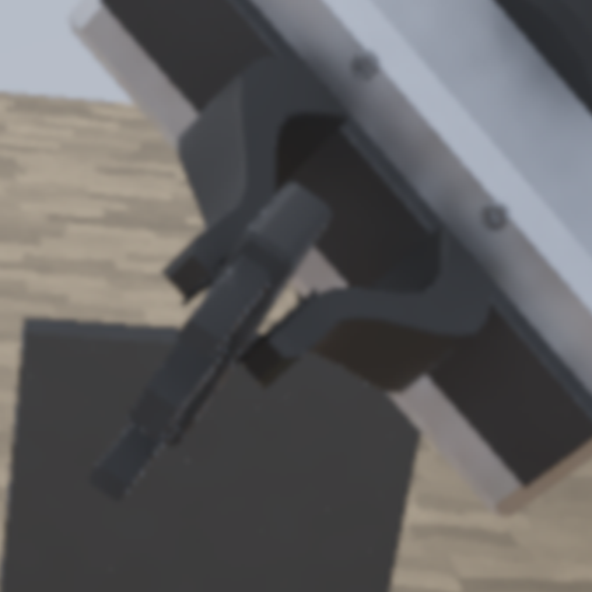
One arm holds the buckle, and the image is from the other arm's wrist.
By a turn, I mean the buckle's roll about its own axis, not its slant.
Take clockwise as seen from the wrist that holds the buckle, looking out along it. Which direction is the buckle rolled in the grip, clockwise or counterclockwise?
Clockwise

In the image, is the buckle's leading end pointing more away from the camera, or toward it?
Toward
